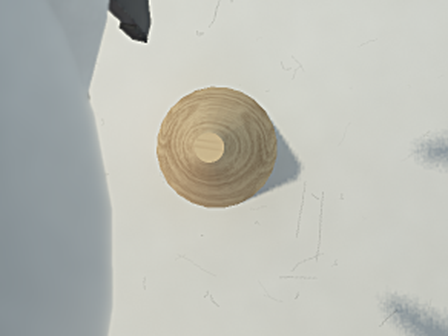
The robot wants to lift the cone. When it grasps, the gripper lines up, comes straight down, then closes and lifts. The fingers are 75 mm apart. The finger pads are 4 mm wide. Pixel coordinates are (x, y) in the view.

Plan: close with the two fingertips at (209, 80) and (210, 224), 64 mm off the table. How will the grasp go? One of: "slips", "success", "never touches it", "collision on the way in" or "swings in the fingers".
success
